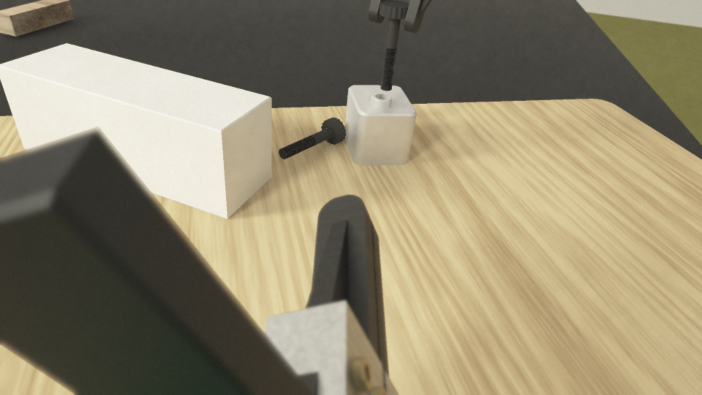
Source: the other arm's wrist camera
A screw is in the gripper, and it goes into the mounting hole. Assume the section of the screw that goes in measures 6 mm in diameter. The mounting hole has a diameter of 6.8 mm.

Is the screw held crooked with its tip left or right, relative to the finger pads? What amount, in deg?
Right, 3°

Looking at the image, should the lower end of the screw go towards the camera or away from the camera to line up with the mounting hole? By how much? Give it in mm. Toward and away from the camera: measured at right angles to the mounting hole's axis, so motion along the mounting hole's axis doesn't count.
Away, 0.2 mm

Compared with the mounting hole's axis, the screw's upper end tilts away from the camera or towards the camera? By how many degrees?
0°

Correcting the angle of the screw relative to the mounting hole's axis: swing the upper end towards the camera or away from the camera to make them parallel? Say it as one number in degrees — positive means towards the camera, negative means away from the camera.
0

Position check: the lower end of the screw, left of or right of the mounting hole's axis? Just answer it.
Right
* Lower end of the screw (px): (386,88)
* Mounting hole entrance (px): (381,96)
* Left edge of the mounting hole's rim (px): (375,95)
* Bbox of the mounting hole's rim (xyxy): [375, 93, 388, 99]
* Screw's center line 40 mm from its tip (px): (396,5)
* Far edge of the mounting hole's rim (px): (382,93)
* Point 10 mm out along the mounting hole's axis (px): (384,77)
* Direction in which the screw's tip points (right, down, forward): [-0.07, 0.82, 0.56]
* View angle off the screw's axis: 68°
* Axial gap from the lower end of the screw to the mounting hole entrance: 4.4 mm
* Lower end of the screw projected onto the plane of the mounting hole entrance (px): (384,97)
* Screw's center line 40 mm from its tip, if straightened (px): (397,5)
